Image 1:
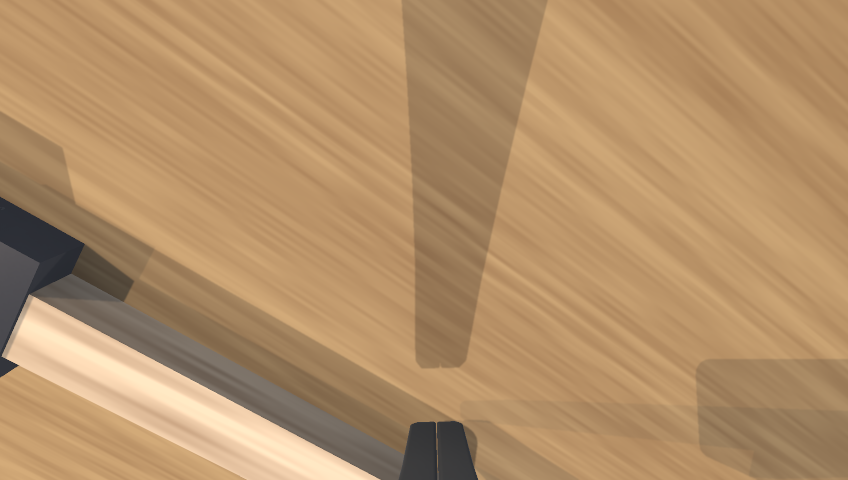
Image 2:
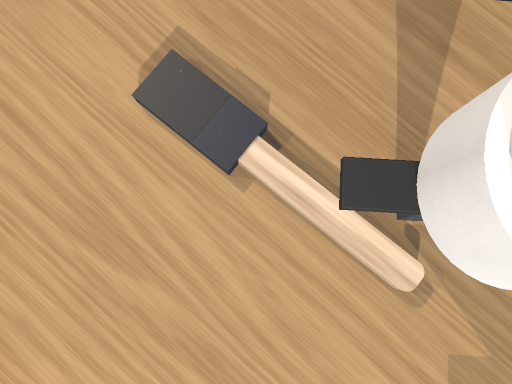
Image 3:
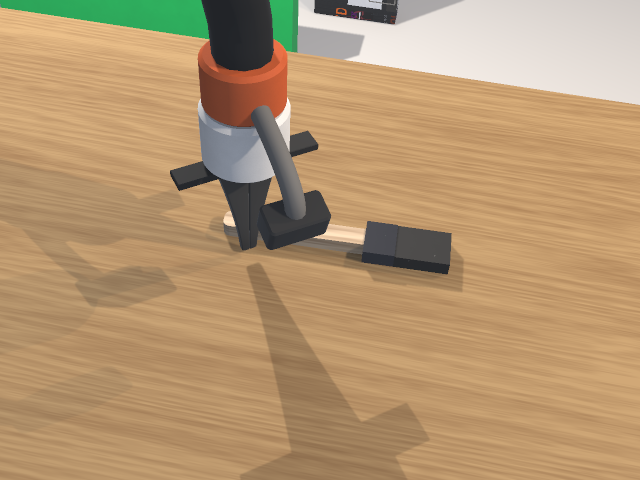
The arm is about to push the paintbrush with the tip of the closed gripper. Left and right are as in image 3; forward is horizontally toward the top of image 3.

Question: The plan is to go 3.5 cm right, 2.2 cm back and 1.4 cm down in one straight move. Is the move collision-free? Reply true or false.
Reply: false
